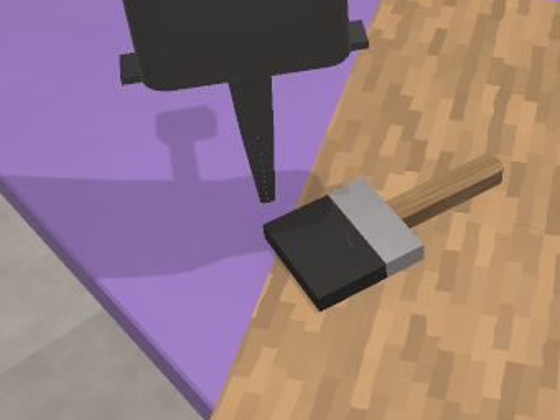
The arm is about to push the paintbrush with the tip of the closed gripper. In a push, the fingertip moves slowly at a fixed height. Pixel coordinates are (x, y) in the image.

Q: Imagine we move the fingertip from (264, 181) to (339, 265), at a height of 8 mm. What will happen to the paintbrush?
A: It slides, and turns counterclockwise by about 30° (seen from above).
